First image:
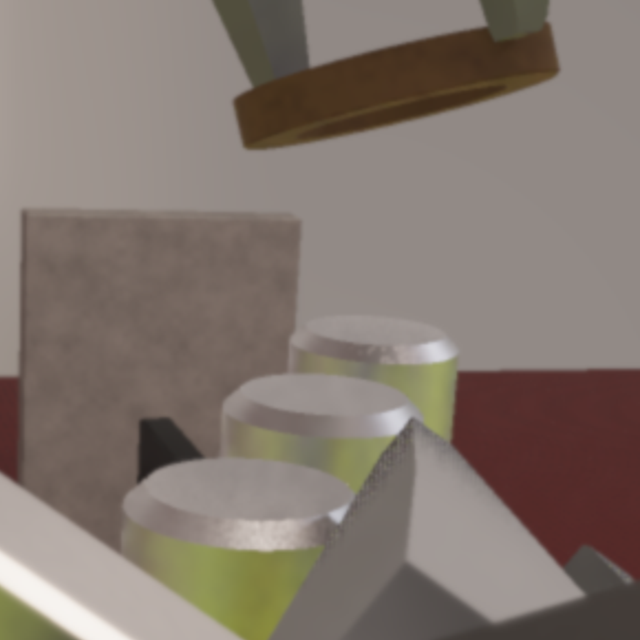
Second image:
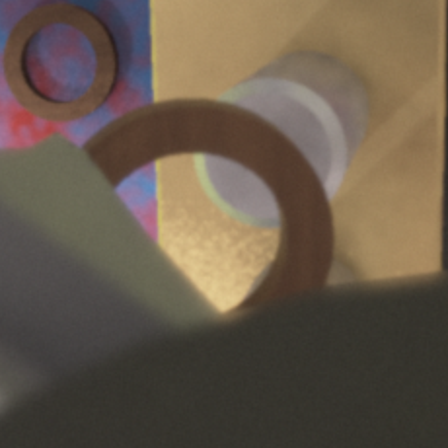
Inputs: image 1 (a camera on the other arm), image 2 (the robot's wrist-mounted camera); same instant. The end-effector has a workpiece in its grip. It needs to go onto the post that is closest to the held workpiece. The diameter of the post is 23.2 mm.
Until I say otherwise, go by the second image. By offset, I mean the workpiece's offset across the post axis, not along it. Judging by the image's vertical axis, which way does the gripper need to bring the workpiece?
Up
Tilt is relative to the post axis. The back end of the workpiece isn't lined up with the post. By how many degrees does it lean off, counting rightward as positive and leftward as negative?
+18°
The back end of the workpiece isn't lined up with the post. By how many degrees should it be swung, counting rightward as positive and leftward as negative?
-18°
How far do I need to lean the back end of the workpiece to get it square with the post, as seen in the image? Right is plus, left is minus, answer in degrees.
-18°
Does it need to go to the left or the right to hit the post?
right
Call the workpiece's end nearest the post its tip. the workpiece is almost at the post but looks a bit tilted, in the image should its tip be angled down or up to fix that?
its tip should be angled down.
